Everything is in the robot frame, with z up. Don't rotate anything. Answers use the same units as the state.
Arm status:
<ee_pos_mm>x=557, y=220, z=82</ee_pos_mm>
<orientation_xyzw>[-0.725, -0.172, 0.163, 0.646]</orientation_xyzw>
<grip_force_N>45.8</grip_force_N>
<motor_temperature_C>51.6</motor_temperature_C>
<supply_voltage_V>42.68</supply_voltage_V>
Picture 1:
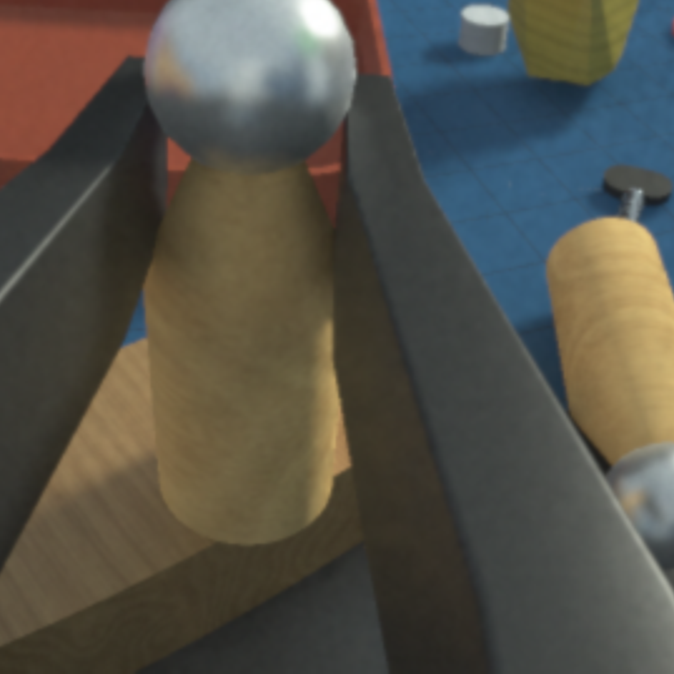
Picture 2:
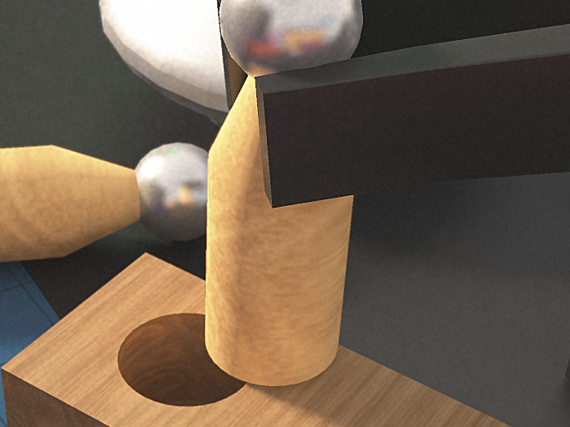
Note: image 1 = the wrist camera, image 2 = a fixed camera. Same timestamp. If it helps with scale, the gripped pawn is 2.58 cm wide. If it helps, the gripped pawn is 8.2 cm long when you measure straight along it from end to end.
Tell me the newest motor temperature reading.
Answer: 51.6 C
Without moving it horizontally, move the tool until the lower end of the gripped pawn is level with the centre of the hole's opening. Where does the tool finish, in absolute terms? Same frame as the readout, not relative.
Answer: x=557, y=220, z=82
